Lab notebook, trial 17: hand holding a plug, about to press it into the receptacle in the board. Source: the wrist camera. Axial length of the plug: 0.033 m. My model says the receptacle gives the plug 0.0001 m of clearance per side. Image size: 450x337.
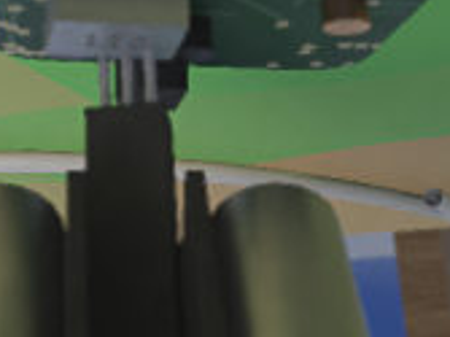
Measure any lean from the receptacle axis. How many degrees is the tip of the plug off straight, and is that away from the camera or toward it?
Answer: 9°, away from the camera
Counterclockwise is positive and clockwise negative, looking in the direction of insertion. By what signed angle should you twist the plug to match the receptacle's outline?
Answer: -17°
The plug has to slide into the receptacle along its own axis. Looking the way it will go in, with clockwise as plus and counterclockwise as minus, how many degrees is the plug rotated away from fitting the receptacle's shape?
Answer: -17°
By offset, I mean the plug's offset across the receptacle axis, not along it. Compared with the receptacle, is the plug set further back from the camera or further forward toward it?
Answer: Further back
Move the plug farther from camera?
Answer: No
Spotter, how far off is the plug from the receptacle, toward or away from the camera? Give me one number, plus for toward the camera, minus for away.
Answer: -4 mm
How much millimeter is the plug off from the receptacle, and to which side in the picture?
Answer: 1 mm to the right
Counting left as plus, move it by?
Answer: 1 mm
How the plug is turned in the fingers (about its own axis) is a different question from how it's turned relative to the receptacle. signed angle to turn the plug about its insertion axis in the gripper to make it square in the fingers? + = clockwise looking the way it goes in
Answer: +12°
